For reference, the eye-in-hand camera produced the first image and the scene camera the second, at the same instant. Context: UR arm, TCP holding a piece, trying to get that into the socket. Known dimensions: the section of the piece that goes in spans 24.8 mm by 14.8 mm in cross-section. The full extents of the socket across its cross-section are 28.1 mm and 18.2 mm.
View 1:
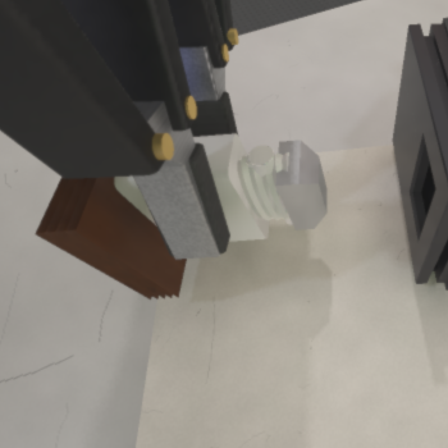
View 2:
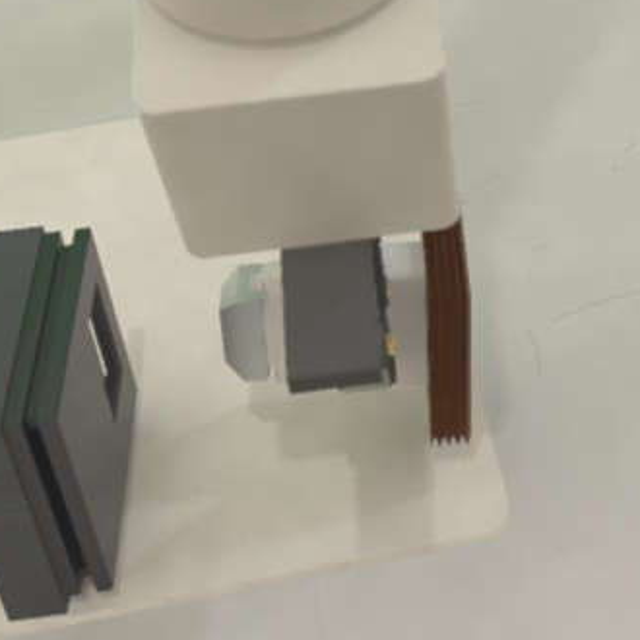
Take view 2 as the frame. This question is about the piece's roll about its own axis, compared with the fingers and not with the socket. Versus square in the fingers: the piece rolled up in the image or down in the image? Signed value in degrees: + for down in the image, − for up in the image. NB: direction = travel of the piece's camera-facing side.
-19
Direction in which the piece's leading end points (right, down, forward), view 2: [-1.00, 0.04, -0.08]
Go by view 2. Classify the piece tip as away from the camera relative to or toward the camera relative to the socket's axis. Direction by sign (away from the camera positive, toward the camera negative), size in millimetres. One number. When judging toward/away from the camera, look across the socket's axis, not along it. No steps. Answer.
-3.0
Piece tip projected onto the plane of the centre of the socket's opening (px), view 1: x=422, y=181
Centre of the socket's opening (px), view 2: x=105, y=352
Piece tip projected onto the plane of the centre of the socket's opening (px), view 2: x=101, y=339
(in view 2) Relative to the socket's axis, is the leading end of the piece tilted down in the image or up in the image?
Up
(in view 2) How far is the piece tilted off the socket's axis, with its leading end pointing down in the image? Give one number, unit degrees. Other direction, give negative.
-5
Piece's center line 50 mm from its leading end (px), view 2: x=427, y=314
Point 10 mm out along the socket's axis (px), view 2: x=146, y=346
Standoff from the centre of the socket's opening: 29.6 mm
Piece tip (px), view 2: x=223, y=324
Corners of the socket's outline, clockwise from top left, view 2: x=96, y=284, x=121, y=369, x=114, y=419, x=88, y=333
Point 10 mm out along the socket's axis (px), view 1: x=388, y=192
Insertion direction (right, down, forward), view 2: [-0.99, 0.12, -0.04]
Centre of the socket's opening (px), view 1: x=420, y=190
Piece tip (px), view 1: x=323, y=185
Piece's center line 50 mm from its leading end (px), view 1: x=155, y=198
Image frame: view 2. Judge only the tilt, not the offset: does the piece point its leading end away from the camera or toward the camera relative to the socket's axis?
Toward
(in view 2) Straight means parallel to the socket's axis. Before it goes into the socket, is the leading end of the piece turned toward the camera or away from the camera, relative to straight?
toward
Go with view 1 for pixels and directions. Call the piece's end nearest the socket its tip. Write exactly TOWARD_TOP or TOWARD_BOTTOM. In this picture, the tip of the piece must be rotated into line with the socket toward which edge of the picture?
TOWARD_BOTTOM
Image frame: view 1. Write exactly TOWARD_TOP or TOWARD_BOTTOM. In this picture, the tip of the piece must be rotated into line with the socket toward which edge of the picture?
TOWARD_BOTTOM
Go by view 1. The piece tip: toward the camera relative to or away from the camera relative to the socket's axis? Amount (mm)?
Toward, 3.4 mm
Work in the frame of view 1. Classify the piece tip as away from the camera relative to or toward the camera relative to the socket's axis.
Toward
